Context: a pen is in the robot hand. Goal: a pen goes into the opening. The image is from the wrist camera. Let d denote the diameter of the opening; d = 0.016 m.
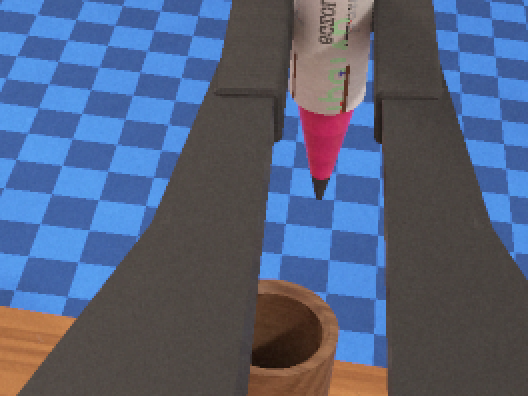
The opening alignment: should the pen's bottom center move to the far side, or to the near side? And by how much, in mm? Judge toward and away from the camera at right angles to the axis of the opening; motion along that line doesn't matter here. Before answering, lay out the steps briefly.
Bottom at (319, 197), opening at (271, 325)
Gap along the axis ≈ 19.4 mm
Pushed straight in, it lands at (304, 294)
Its miss has a component of 35.5 px to the far side
Scale that way ≈ 4.55 px/mm
Offset = 35.5 / 4.55 = 7.8 mm
So: near side, 7.8 mm
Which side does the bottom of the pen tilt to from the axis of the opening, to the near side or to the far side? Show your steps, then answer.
If it were straight, the pen would be seen about 52° from end-on
It's seen about 43° from end-on
Its top leans 52 - 43 = 9° to the near side, so its bottom points to the far side
So: far side
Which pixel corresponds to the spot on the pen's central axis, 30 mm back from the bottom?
(330, 42)
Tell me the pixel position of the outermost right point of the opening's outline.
(323, 332)
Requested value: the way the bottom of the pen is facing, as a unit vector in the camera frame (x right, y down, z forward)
[-0.09, 0.76, 0.65]
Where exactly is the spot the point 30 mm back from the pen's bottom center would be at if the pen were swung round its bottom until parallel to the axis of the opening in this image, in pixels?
(345, 26)
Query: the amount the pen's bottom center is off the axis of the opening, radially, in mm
8.9 mm
